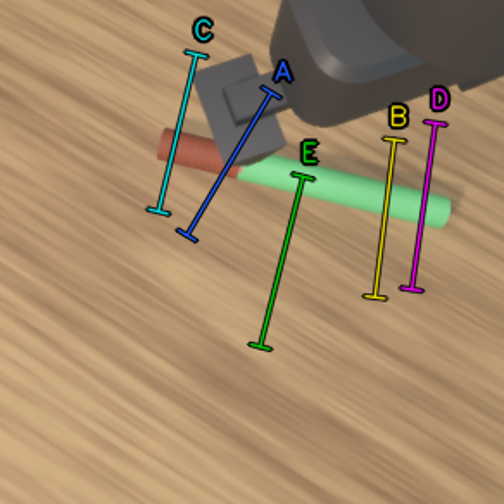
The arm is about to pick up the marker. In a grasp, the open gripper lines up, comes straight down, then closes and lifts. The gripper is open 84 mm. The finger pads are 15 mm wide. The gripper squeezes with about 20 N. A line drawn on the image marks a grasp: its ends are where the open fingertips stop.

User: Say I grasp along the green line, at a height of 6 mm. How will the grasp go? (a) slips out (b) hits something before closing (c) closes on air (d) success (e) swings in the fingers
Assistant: b
